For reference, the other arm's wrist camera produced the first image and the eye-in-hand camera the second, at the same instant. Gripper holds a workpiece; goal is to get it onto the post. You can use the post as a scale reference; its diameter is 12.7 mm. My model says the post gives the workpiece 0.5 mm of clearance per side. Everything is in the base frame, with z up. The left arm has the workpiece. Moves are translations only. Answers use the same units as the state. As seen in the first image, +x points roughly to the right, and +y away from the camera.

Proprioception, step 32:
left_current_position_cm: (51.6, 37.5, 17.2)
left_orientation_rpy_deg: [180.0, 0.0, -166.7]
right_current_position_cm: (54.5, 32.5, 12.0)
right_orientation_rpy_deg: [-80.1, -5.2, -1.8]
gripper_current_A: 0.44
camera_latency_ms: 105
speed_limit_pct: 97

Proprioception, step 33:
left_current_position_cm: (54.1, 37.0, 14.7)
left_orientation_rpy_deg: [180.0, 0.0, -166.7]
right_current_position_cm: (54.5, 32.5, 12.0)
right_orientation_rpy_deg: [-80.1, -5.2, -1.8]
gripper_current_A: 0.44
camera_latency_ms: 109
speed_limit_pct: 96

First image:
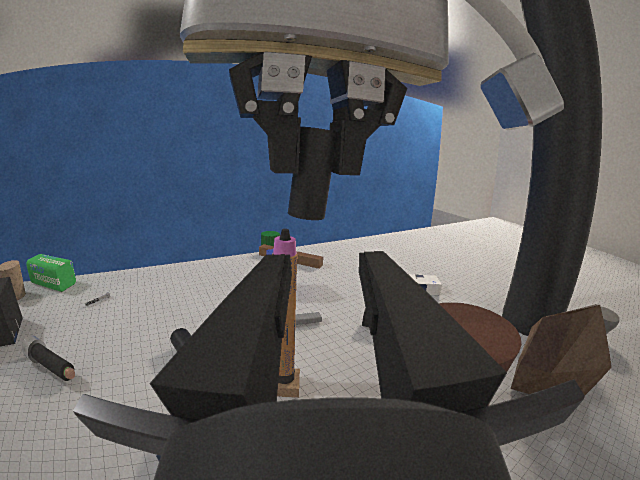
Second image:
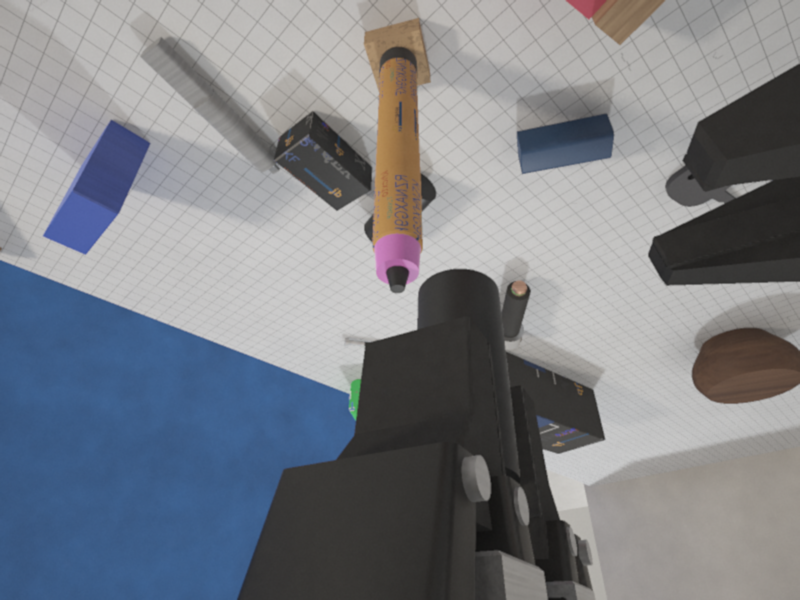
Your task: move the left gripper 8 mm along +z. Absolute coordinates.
(54.1, 37.0, 15.5)
